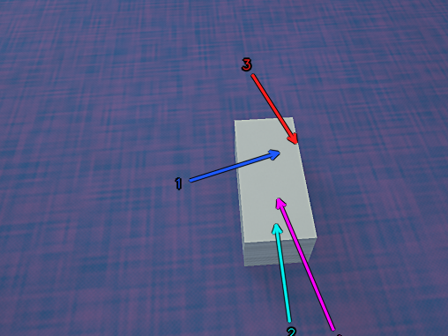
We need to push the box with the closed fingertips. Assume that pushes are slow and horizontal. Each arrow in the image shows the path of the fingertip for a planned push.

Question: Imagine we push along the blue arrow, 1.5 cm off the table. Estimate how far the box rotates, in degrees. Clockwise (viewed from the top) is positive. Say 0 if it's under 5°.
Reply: 46
